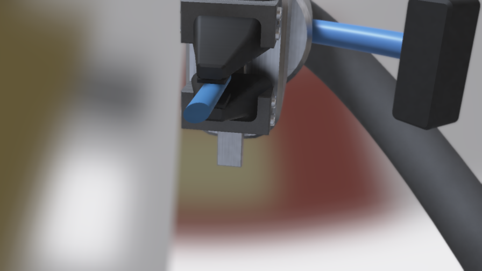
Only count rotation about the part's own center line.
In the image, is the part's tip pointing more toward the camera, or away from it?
Toward

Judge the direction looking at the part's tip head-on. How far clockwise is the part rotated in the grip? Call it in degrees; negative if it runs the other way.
-24.4
